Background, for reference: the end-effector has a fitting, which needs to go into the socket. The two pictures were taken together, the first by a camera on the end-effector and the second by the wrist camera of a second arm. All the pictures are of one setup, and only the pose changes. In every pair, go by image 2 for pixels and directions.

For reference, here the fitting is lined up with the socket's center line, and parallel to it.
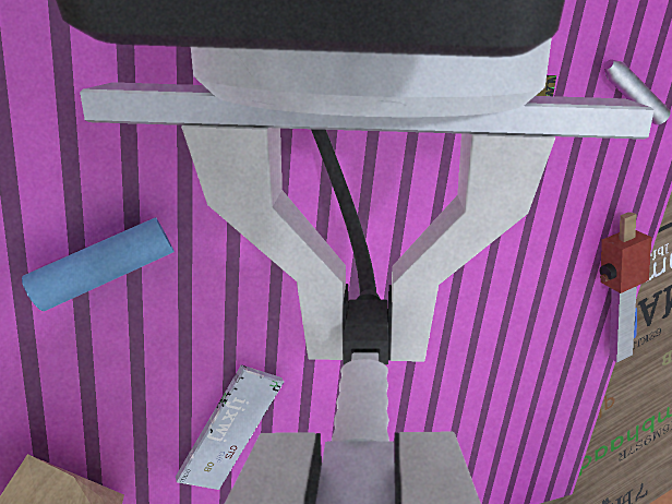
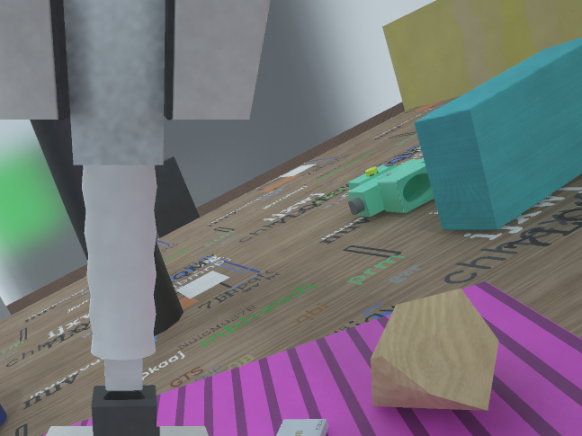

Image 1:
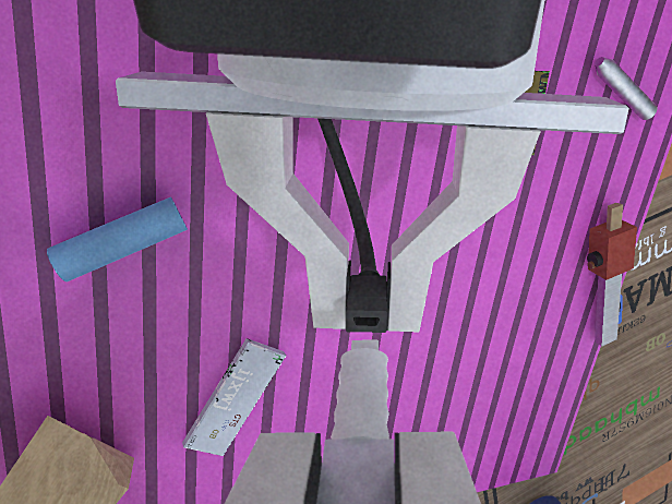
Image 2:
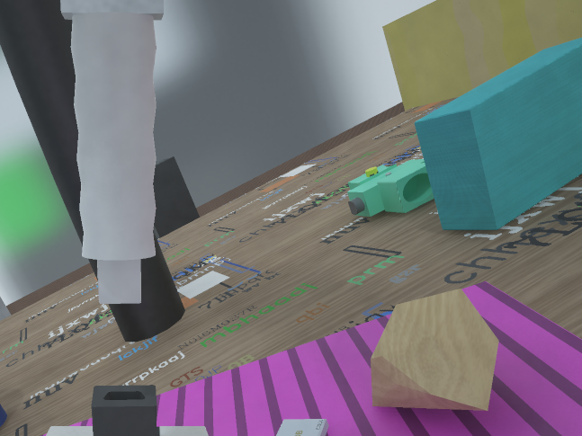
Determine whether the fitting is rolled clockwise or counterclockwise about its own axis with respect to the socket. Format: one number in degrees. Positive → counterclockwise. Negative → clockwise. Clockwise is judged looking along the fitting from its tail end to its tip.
1
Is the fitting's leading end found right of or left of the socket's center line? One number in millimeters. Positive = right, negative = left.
-0.3
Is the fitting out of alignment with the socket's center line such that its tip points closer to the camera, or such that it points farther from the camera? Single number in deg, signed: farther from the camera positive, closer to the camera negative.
-3
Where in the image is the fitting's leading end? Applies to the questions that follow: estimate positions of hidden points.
[120, 301]

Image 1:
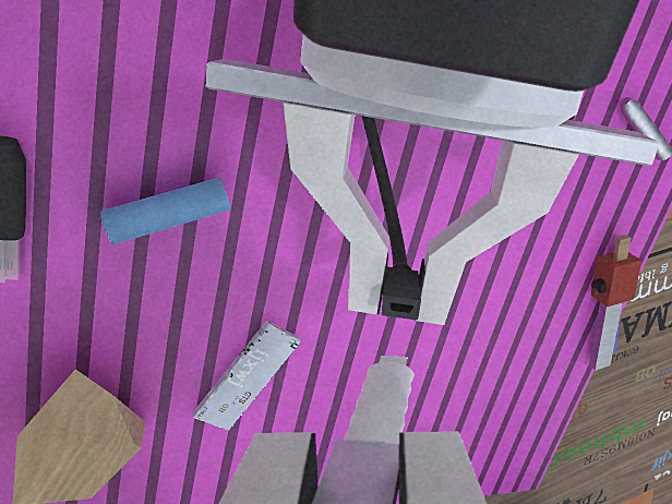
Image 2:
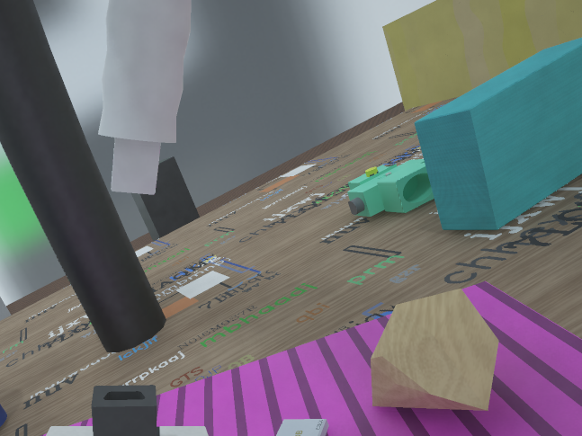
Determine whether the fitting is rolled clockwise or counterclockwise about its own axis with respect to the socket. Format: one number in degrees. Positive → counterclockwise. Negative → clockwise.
8
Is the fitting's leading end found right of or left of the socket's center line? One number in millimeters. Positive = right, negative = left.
1.6
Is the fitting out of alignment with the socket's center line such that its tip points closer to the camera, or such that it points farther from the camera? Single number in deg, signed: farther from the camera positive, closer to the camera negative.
0
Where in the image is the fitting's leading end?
[132, 191]

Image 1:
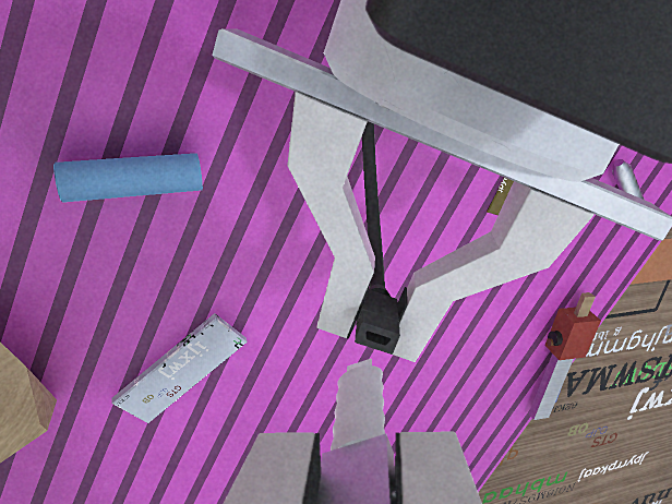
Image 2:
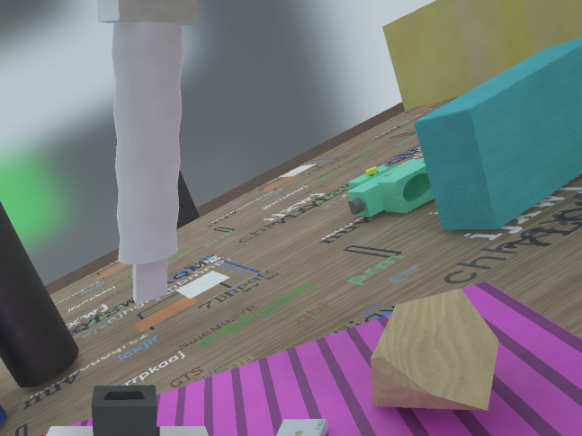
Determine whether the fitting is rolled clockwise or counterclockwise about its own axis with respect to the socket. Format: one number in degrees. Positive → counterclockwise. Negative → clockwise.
38
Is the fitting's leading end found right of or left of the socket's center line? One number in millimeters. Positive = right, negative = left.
3.6
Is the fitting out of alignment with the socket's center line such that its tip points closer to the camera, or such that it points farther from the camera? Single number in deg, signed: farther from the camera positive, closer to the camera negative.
2
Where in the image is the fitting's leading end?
[148, 297]
